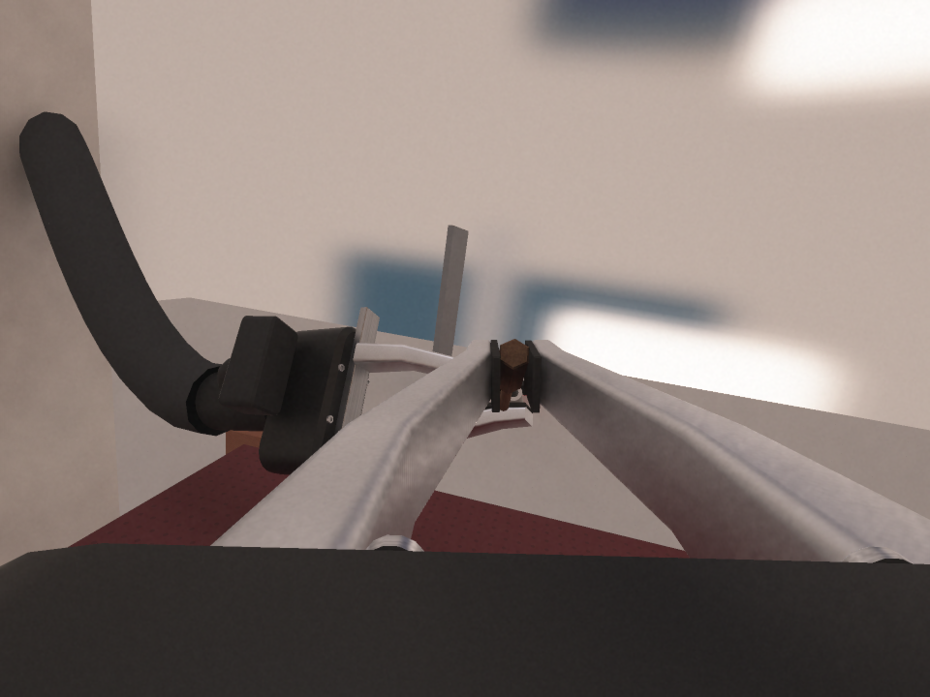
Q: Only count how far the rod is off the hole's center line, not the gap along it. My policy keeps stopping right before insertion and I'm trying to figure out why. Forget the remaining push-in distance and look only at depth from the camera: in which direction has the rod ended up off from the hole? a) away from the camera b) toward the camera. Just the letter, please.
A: b

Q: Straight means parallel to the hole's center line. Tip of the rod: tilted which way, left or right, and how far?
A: 7° to the left

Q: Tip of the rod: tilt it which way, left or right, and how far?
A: 7° to the right

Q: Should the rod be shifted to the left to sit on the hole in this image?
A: No
